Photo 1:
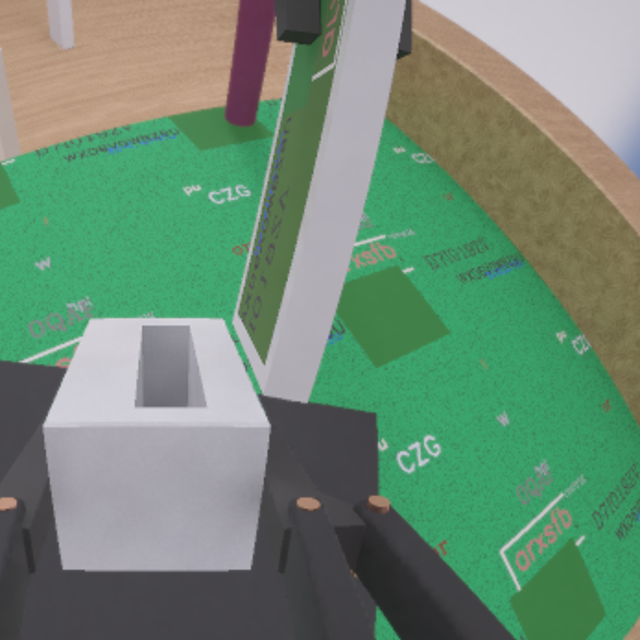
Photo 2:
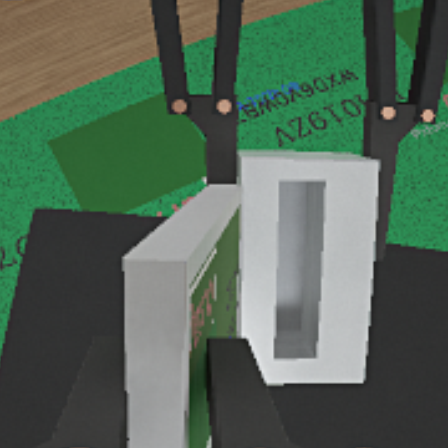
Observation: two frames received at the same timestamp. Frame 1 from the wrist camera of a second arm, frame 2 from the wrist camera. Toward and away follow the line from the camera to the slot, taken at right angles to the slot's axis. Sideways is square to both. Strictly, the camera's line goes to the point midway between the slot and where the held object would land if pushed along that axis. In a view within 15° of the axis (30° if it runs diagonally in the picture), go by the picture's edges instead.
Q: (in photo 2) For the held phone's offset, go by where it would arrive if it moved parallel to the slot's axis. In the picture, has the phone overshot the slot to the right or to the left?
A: It has overshot to the left.
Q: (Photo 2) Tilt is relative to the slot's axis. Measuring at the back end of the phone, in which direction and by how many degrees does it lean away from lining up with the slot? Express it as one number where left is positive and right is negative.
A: +8.8°
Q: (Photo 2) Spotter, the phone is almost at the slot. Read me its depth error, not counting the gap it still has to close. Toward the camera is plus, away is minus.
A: +14 mm
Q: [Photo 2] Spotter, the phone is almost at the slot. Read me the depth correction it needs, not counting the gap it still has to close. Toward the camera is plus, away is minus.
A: -14 mm
